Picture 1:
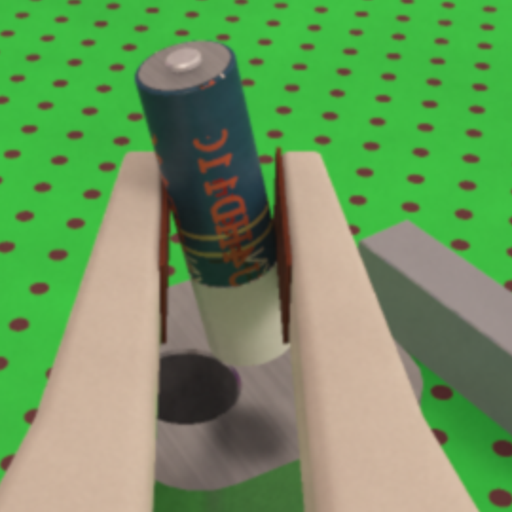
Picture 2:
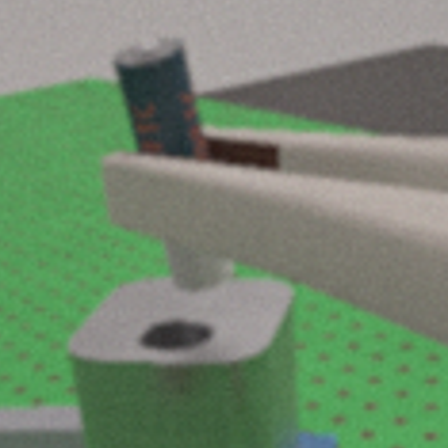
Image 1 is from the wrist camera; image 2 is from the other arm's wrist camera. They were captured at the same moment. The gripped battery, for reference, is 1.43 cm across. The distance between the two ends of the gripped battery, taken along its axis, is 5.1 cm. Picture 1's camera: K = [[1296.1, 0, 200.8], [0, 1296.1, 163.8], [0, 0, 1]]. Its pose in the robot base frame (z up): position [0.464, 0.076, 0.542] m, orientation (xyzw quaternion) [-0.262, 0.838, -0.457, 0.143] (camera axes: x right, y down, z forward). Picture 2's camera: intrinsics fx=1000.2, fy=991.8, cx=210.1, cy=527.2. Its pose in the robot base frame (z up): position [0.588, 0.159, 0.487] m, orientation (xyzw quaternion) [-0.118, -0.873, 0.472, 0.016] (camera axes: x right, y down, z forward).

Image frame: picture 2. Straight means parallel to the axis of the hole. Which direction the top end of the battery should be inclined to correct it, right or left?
It should be inclined to the right.

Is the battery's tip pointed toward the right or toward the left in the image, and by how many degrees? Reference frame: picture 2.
Toward the right, 8°

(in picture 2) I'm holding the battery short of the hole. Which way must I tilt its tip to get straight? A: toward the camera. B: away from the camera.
A

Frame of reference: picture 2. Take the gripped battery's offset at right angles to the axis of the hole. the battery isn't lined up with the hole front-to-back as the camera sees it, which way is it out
back, away from the camera

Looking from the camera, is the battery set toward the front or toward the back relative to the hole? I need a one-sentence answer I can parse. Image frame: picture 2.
It is set toward the back.

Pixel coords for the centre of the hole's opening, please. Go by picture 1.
(186, 385)

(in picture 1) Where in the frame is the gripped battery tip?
(253, 336)

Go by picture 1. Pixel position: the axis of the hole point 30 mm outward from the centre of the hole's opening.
(184, 235)

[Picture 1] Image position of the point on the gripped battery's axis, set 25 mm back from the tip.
(221, 210)

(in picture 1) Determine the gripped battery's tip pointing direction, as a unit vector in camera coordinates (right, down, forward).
[0.21, 0.82, 0.54]

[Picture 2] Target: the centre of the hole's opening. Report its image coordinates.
(175, 334)

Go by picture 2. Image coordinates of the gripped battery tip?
(203, 276)

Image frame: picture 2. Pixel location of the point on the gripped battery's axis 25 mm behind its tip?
(177, 172)

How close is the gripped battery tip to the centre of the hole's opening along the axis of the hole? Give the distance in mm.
10.4 mm

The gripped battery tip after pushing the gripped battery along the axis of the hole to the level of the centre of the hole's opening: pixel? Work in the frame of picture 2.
(207, 319)

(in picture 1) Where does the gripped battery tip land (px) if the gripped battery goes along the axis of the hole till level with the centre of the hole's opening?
(251, 385)
